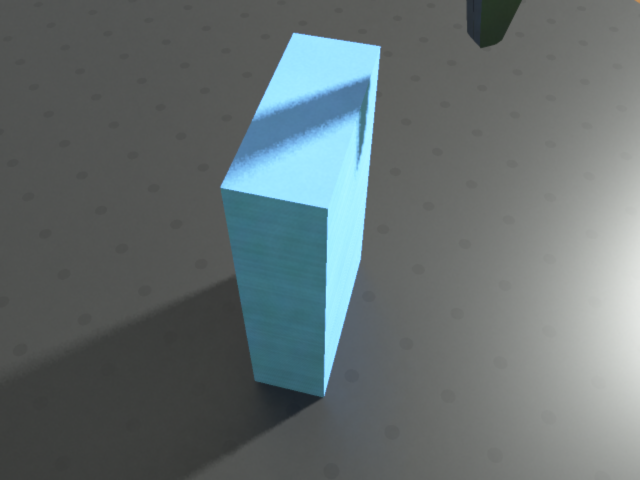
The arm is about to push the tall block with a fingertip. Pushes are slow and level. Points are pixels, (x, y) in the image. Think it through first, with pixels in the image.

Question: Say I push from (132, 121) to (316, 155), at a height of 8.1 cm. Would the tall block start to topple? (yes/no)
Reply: Center of mass: (310, 233)
The push is 8.1 cm up, and the edge of the base is 1.2 cm past the center of mass.
Tipping takes table friction over about 0.1, and most tables have more.
Answer: yes
